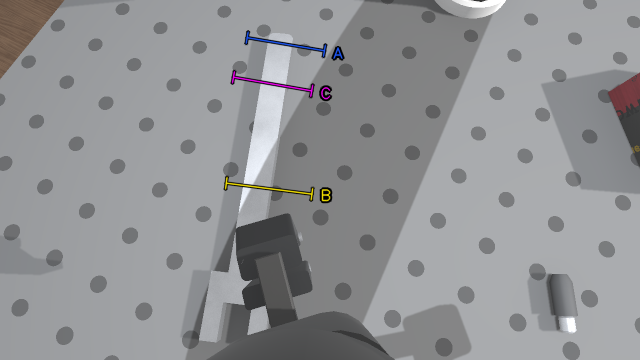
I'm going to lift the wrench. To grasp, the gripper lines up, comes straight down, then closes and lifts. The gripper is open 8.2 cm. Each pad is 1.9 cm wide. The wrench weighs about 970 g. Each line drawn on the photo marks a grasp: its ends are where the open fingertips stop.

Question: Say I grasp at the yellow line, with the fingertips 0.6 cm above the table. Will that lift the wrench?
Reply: Yes.

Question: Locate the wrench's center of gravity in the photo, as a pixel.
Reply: (257, 189)
